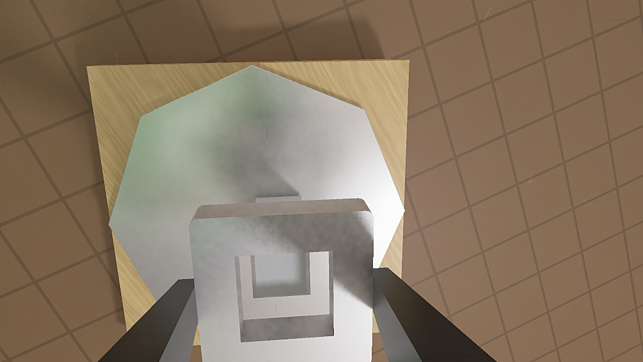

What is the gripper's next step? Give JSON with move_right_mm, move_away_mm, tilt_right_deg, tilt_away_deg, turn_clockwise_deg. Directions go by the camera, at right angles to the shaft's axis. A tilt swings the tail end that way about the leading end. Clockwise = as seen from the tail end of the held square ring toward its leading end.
{"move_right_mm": -1.5, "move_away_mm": 1.2, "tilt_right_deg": 0, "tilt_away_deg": 0, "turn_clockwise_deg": 0}

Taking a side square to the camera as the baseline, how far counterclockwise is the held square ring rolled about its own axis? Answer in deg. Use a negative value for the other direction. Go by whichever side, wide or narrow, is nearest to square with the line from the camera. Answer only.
0

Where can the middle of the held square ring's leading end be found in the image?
(285, 278)

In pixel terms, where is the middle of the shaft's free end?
(280, 272)

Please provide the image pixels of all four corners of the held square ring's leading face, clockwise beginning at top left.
(195, 205), (366, 197), (364, 342), (209, 353)

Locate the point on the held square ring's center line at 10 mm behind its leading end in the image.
(285, 291)

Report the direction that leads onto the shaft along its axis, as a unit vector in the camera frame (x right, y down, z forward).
[-0.09, -0.27, 0.96]

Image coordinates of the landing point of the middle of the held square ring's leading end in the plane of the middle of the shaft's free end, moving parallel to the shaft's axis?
(284, 269)

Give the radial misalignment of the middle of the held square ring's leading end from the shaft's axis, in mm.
1.9 mm
